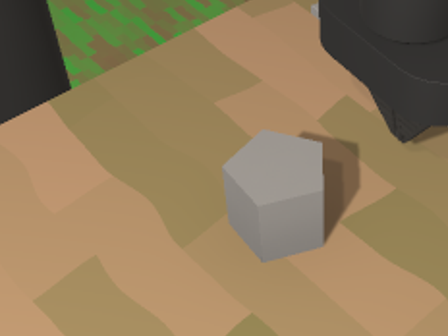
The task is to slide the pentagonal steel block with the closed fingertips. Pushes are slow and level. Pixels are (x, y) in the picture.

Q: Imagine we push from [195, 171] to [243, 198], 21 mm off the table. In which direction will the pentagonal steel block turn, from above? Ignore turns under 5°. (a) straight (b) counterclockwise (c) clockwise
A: b
